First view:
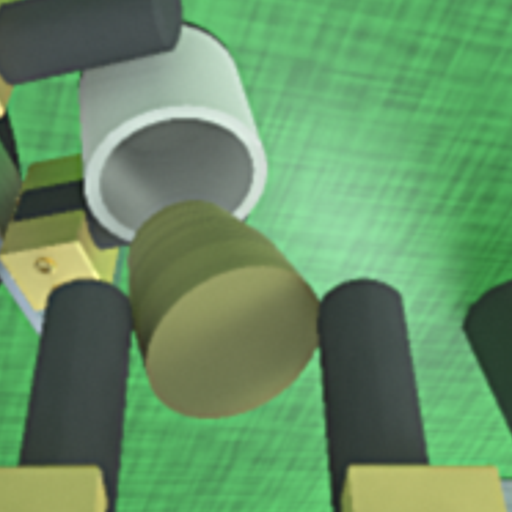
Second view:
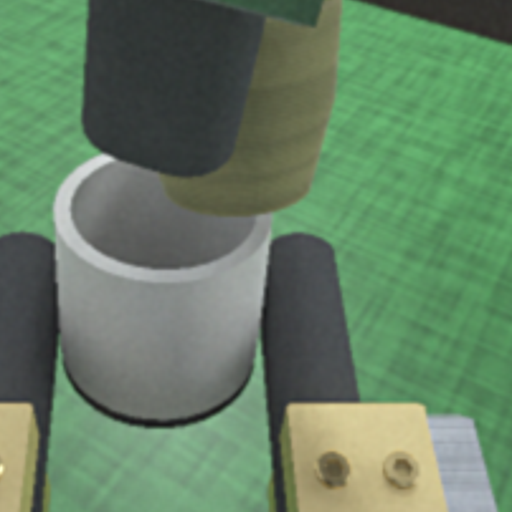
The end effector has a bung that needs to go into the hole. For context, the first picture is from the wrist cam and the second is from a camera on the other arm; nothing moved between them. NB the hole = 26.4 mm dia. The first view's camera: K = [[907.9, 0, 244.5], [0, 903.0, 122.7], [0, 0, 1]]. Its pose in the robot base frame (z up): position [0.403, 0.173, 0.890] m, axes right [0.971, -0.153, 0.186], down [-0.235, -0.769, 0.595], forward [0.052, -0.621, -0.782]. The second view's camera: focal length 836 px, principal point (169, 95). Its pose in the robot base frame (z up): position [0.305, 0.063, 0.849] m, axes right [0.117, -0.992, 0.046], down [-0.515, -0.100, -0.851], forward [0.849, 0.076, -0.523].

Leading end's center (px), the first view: (184, 250)
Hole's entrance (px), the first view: (177, 180)
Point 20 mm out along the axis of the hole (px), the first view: (194, 263)
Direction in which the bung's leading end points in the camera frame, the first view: [-0.36, -0.43, 0.83]
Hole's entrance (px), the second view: (163, 205)
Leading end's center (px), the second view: (236, 183)
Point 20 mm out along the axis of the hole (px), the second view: (167, 84)
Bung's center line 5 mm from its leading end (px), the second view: (235, 149)
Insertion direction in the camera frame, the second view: [-0.03, 0.85, 0.52]
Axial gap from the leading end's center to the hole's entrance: 7 mm
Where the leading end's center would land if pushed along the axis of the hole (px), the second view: (233, 220)
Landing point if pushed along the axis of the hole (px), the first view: (179, 224)
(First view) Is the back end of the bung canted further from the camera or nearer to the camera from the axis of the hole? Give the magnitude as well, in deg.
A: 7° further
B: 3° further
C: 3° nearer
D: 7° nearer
D
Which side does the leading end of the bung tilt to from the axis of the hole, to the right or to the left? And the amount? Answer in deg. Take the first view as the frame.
Left, 11°
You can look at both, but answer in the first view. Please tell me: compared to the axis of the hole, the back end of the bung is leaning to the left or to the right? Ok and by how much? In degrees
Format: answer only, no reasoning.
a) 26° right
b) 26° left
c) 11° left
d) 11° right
d
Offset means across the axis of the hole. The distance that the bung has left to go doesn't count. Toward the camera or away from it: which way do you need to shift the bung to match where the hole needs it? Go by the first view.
Toward
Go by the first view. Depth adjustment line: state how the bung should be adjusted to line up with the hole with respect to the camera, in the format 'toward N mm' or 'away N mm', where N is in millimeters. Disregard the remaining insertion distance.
toward 10 mm
